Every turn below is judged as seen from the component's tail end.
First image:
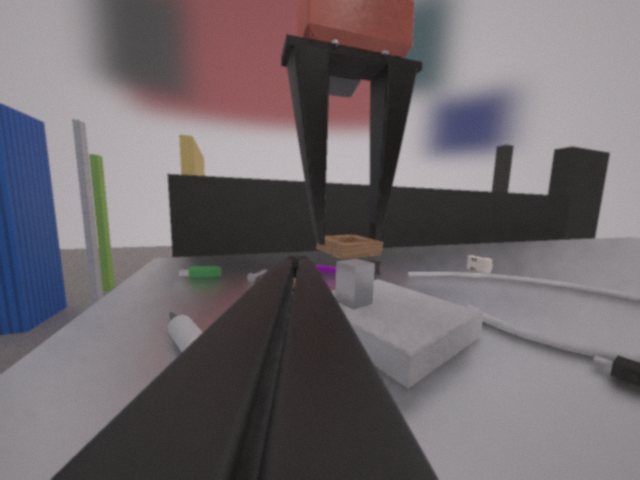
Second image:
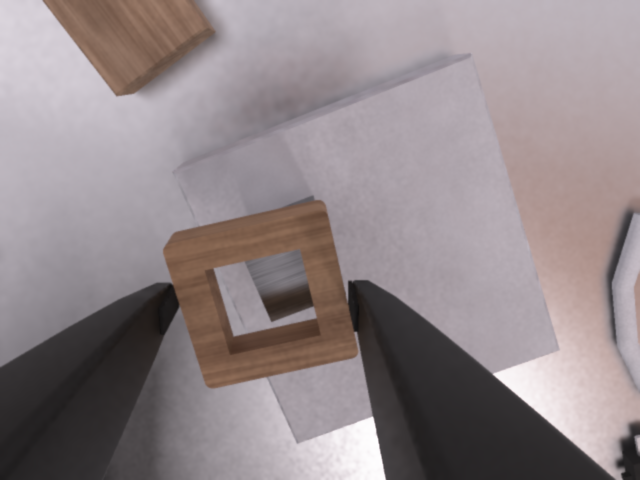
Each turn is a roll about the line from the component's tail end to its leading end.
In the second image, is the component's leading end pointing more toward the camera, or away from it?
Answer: Away

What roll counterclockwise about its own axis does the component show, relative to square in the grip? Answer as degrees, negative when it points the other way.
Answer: 12

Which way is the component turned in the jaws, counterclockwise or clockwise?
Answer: Counterclockwise
